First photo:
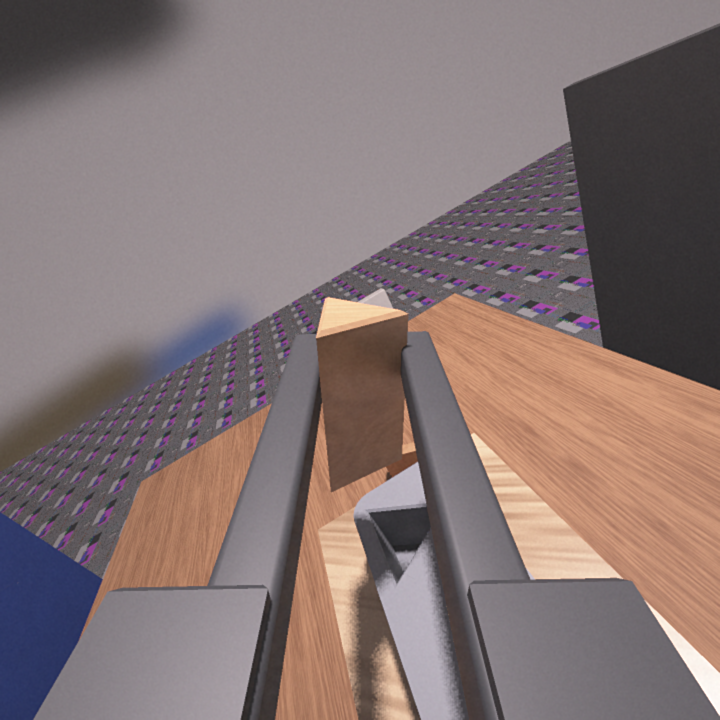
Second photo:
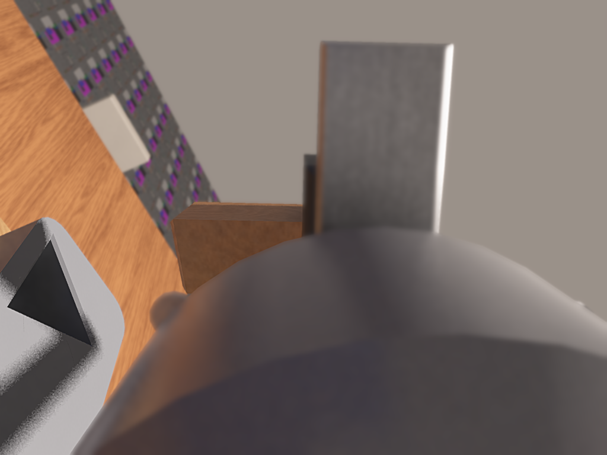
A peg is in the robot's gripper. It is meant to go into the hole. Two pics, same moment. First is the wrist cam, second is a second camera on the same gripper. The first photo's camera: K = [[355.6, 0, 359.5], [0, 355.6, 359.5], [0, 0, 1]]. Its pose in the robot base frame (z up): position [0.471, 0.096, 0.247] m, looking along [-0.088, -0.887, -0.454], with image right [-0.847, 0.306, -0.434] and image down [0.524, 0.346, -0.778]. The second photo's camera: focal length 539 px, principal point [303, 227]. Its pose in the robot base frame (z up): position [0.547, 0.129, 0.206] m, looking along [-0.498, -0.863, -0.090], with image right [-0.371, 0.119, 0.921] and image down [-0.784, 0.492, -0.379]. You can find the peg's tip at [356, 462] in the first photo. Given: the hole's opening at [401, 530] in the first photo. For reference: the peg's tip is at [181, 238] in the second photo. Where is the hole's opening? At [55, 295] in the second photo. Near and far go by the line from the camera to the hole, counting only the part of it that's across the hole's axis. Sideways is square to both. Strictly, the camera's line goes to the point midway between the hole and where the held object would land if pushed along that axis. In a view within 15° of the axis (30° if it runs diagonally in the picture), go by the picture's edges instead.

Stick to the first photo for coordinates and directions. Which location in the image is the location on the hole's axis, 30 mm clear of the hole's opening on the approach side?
[370, 485]

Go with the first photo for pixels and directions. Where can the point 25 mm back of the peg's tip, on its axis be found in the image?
[354, 408]

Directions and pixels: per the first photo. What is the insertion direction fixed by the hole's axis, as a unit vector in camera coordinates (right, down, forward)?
[0.43, 0.78, 0.45]

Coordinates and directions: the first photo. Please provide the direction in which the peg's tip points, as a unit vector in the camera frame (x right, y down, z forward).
[0.03, 0.87, 0.49]

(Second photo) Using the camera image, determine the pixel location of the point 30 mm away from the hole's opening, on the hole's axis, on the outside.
[147, 257]

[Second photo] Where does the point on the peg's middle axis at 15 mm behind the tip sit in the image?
[232, 239]

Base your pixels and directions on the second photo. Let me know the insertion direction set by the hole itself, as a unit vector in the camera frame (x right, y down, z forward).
[-0.92, 0.38, 0.09]

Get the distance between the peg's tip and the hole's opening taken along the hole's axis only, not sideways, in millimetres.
40.5

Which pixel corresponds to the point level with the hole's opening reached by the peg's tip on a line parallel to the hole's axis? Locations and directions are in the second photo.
[58, 289]

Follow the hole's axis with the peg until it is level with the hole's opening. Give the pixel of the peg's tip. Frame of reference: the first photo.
[398, 524]

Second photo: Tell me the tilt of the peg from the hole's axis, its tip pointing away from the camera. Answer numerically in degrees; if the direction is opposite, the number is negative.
-4

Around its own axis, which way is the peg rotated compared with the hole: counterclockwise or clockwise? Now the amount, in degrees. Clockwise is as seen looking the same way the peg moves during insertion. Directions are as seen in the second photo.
17° clockwise

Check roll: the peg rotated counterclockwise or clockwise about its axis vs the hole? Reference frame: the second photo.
Clockwise

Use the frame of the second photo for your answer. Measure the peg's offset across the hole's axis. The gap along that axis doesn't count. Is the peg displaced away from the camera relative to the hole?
Yes
